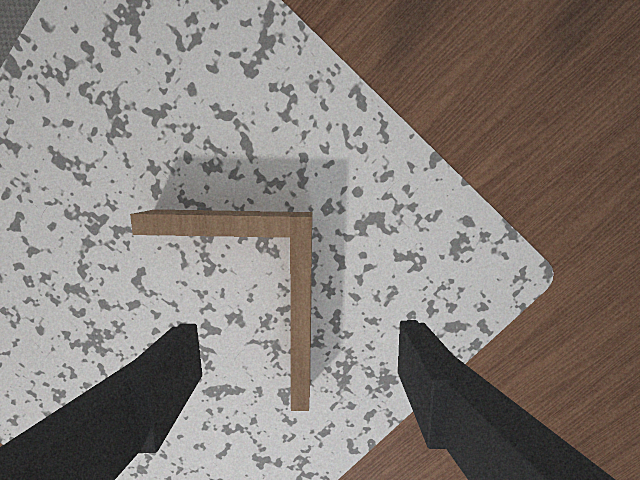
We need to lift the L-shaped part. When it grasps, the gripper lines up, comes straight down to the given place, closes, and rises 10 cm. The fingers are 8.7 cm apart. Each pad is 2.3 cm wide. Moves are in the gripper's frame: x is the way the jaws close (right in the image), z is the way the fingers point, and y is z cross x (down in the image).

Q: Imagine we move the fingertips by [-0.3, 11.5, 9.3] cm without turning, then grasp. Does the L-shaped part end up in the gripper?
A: Yes.
